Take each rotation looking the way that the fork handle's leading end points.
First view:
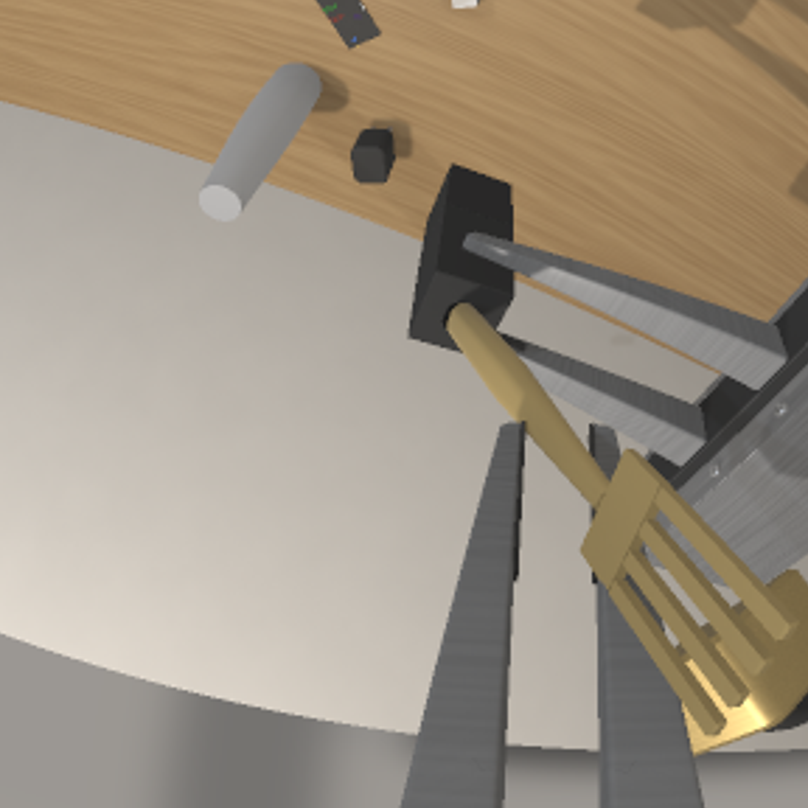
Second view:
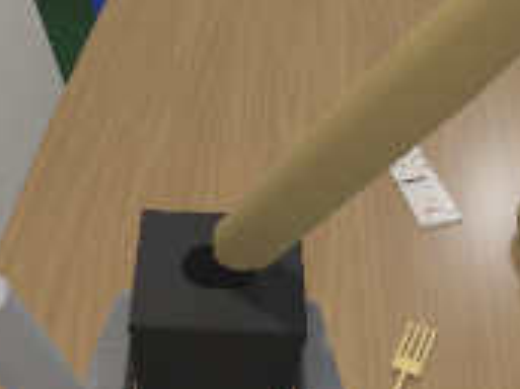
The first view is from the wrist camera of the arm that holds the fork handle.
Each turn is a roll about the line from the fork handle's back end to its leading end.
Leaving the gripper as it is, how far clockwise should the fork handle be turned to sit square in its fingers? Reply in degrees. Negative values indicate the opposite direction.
-20

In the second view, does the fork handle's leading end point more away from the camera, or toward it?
away

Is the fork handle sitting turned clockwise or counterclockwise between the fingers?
clockwise
